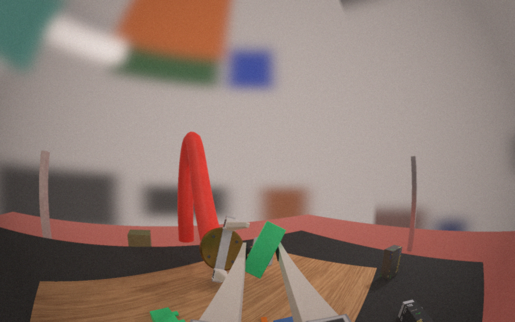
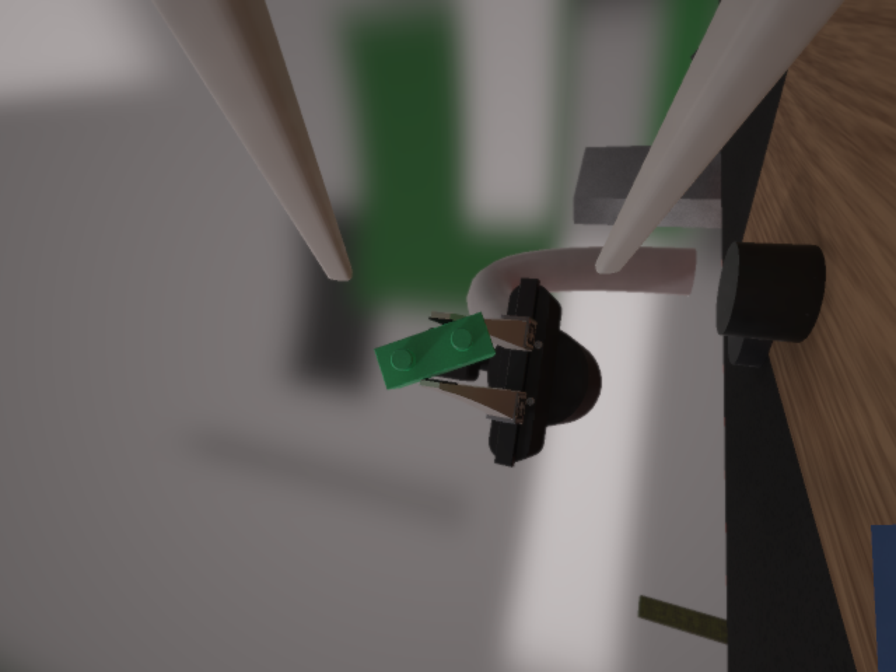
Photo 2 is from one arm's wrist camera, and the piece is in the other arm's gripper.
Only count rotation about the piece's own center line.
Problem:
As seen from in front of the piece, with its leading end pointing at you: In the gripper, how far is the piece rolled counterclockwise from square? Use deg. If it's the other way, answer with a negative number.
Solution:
28
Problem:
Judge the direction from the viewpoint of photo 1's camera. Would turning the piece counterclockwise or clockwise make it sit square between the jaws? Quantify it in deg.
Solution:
Counterclockwise, 28 degrees
